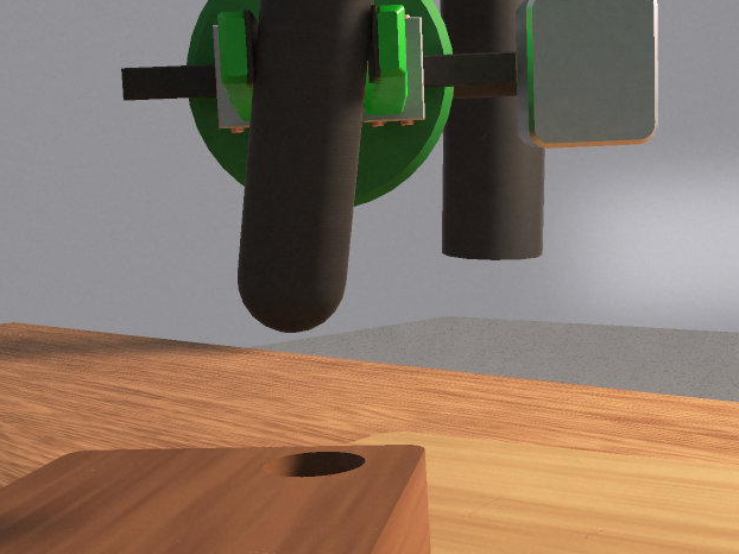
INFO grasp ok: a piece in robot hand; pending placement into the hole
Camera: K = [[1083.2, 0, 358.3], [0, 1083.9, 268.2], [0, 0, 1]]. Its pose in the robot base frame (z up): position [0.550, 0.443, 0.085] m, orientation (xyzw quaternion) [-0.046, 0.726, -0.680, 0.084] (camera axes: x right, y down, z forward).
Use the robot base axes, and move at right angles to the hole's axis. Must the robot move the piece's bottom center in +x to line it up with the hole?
Yes
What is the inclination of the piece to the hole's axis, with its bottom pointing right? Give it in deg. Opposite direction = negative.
-9
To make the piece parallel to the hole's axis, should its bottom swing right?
Yes
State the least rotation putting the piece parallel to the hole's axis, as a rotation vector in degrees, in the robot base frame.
[2, 10, 0]
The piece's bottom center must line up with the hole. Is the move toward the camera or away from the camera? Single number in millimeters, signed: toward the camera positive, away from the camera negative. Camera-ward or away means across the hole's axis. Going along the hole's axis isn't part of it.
-19.4
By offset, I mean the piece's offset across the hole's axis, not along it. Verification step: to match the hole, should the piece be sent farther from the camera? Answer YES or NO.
YES
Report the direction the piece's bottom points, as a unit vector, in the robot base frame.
[0.17, -0.04, -0.99]
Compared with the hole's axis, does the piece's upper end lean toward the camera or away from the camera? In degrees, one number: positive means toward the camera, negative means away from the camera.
5
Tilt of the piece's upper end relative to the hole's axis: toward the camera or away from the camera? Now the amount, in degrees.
Toward, 5 degrees
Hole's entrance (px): (314, 463)
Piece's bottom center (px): (287, 330)
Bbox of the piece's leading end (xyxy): [276, 328, 297, 333]
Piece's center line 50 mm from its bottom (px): (311, 58)
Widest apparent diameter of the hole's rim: 102 px
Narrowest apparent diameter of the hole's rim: 24 px
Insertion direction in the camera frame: [0.06, 1.00, 0.06]
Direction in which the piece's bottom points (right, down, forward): [-0.10, 0.99, 0.13]
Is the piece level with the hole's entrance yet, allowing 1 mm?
No
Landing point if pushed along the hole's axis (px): (297, 489)
